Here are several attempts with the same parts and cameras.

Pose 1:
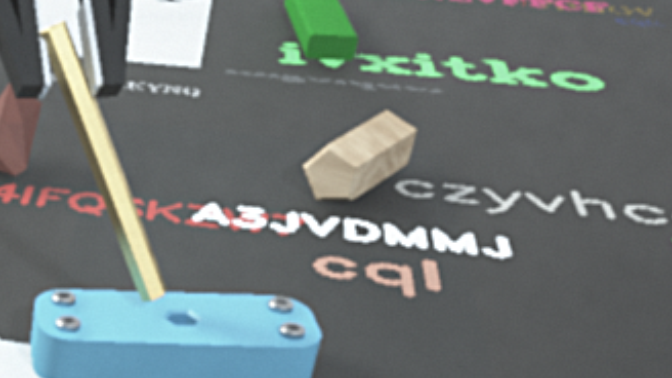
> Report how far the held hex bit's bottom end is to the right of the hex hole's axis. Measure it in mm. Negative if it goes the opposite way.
-6

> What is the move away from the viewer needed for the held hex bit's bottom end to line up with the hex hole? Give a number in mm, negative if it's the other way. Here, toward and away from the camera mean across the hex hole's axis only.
-1

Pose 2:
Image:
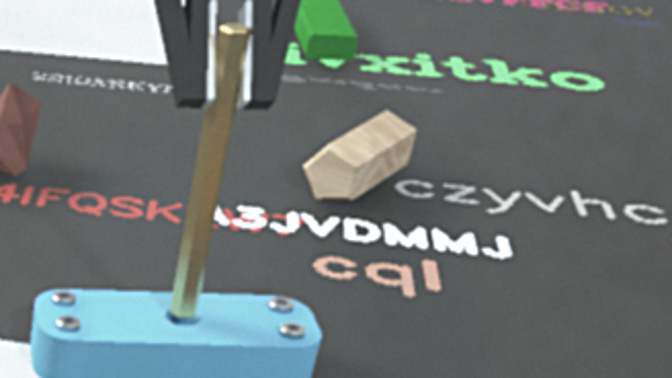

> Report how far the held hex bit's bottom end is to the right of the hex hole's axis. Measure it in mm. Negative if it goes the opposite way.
0

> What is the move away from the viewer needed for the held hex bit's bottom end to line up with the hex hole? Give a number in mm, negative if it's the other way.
0

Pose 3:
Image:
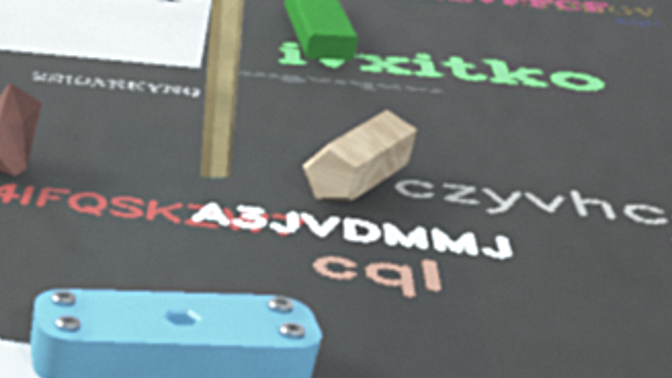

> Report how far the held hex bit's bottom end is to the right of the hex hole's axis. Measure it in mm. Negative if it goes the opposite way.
+1

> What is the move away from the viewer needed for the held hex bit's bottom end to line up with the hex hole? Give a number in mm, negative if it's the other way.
+5

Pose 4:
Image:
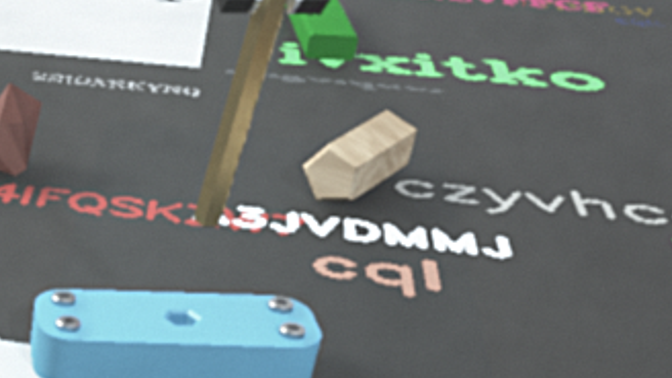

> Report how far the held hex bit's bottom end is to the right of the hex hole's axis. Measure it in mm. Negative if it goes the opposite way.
+1

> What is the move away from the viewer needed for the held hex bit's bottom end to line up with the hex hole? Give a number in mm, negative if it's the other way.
+2
